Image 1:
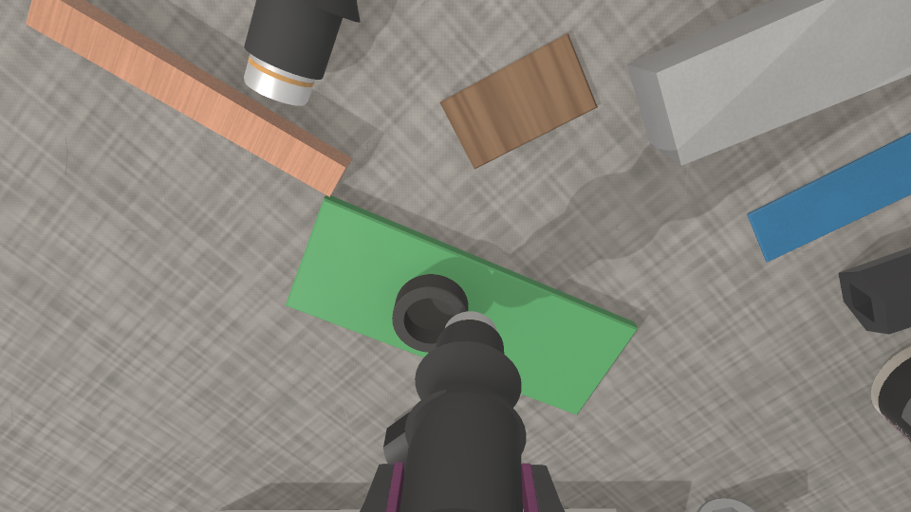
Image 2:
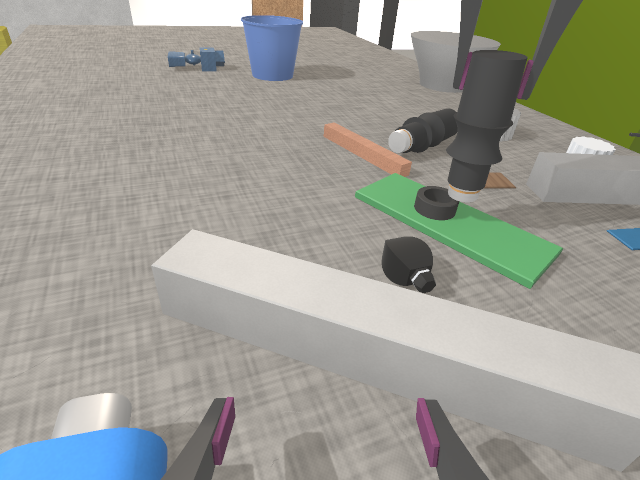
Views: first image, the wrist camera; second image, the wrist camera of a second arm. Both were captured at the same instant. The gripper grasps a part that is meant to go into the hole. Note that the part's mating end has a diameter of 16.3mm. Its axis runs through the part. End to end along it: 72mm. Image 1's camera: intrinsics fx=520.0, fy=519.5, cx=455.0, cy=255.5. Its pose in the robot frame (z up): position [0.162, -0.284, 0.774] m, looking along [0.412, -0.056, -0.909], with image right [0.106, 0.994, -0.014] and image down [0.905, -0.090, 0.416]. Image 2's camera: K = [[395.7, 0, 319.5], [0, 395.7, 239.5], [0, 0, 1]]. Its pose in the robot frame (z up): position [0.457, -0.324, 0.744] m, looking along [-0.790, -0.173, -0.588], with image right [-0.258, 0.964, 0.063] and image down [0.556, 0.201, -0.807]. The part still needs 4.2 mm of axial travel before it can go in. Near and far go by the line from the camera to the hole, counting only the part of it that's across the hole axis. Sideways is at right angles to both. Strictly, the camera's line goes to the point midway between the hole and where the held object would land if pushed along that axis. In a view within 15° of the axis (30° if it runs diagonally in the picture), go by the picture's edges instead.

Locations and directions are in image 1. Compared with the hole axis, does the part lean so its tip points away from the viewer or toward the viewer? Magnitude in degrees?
0.3° toward
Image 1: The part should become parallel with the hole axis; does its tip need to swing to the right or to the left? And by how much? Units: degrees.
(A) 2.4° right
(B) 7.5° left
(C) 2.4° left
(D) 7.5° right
C
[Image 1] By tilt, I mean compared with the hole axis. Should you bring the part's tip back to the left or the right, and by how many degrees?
The left, 2.4°
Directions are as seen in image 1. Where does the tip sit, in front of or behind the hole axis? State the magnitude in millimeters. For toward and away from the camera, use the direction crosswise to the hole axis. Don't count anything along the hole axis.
1.0 mm behind
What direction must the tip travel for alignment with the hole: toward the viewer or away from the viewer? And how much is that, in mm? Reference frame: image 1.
1.0 mm toward
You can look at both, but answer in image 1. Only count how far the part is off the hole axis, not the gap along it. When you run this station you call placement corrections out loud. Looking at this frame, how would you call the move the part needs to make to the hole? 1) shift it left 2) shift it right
1
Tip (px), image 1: (470, 333)
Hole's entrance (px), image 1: (430, 321)
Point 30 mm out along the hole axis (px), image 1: (423, 382)
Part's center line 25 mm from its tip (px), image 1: (468, 385)
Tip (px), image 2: (462, 195)
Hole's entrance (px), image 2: (438, 195)
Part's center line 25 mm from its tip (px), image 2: (473, 152)
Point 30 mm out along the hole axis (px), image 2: (451, 146)
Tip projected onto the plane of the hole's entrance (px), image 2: (460, 201)
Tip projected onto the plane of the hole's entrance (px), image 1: (470, 325)
